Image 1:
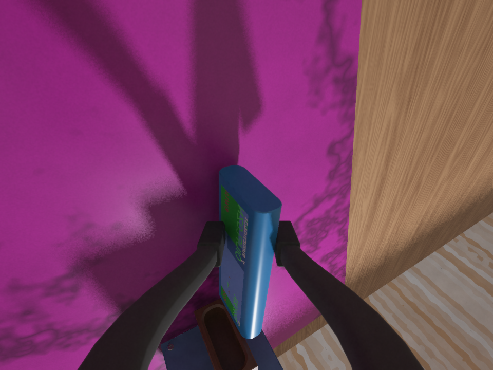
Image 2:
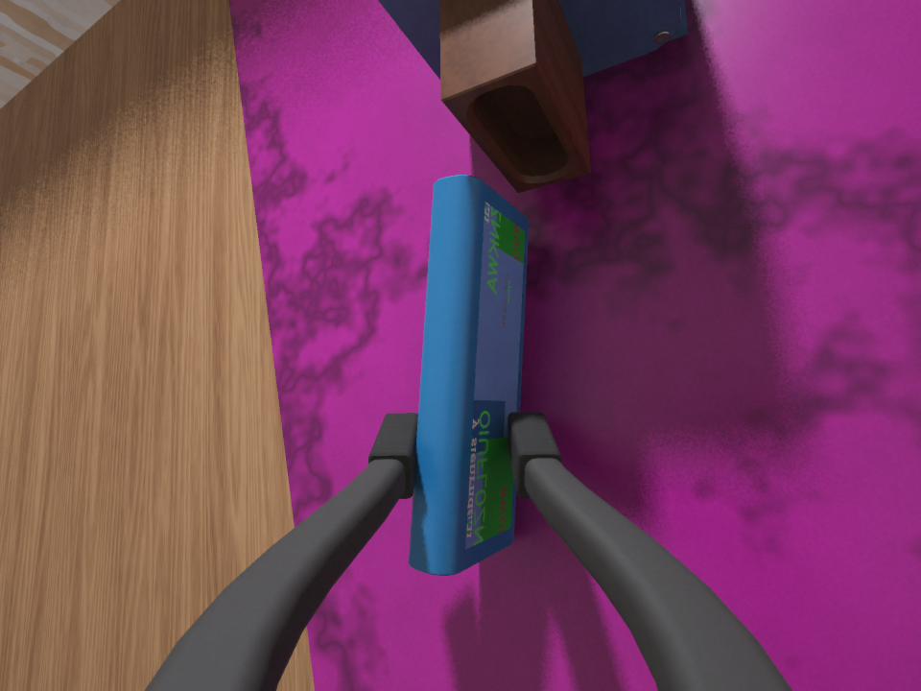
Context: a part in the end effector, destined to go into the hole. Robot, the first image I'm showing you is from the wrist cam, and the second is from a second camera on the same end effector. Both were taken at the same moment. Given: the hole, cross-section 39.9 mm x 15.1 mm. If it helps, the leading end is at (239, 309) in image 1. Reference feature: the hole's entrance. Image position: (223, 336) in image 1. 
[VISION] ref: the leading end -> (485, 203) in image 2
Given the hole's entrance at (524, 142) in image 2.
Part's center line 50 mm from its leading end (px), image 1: (243, 254)
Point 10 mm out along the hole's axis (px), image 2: (526, 176)
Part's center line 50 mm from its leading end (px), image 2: (474, 383)
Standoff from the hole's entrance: 10.9 mm
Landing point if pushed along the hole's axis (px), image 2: (484, 168)
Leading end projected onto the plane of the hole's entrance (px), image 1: (239, 317)

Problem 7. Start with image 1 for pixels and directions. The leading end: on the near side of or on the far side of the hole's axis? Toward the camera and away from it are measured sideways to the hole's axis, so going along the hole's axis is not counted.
Far side

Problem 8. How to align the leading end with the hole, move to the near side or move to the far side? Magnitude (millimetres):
Near side, 9.6 mm

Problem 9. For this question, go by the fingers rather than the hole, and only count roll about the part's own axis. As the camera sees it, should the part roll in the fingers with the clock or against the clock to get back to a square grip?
with the clock

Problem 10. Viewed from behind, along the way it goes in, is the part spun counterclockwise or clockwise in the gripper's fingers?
counterclockwise

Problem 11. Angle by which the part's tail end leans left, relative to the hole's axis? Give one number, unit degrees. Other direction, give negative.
-5.7

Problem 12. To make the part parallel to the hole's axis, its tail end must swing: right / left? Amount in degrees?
Left, 5.7 deg

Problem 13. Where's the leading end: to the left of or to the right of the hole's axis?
Right

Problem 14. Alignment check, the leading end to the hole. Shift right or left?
Left

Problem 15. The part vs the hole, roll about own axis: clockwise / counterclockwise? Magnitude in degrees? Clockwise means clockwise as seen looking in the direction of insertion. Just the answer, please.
Counterclockwise, 2.8 deg

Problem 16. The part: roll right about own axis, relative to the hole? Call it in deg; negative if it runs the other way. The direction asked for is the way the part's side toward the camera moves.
2.8

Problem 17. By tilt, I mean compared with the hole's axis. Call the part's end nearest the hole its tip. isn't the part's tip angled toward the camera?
yes

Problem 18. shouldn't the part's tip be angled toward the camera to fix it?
no

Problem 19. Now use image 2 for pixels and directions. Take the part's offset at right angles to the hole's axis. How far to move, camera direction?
10.6 mm toward the camera.

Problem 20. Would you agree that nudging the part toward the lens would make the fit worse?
No
